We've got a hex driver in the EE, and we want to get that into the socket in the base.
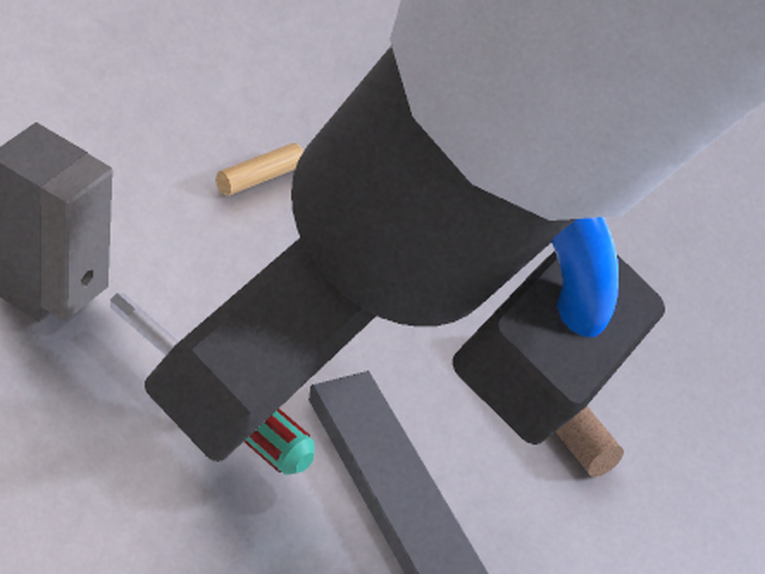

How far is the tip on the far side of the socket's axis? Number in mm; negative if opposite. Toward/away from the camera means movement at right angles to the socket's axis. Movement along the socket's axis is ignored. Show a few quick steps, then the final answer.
Tip at [116, 299], socket at [87, 278]
Gap along the axis ≈ 12.1 mm
Pushed straight in, it lands at [88, 282]
Its miss has a component of 2.2 px farther from the camera
Scale that way ≈ 1.41 px/mm
Offset = 2.2 / 1.41 = 1.6 mm
Answer: 1.6
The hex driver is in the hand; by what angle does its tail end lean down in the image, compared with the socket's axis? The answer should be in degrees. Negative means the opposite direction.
7
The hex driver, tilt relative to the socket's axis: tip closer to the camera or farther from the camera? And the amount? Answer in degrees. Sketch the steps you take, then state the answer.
If it were straight, the hex driver would be seen about 64° from end-on
It's seen about 56° from end-on
Its tail end leans 64 - 56 = 8° closer to the camera, so its tip points farther from the camera
Answer: Farther, 8 degrees
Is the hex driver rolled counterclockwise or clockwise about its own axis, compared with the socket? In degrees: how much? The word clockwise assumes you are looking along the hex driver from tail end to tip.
Can't tell exactly from this view: probably between 27 degrees clockwise and 13 degrees counterclockwise. I'd look again from closer, or from another side.
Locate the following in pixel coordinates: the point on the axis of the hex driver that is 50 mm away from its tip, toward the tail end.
[216, 386]
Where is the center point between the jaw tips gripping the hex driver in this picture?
[219, 404]
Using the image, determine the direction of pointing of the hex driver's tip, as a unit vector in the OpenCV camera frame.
[-0.67, -0.53, 0.52]
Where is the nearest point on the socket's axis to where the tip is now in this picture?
[115, 296]
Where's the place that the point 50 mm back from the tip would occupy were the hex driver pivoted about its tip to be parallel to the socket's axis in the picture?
[237, 374]
